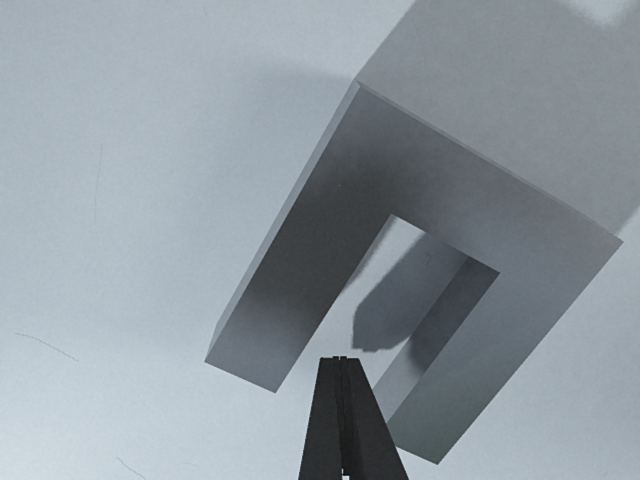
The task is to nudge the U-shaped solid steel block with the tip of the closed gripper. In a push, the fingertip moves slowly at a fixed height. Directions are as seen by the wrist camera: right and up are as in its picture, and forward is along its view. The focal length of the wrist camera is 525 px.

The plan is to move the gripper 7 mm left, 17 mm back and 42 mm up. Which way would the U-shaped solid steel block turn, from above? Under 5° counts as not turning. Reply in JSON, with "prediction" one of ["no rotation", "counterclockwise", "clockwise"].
{"prediction": "clockwise"}

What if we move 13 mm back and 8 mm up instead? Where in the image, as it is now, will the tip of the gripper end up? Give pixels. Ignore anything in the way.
(339, 357)

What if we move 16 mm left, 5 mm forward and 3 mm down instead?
(285, 380)
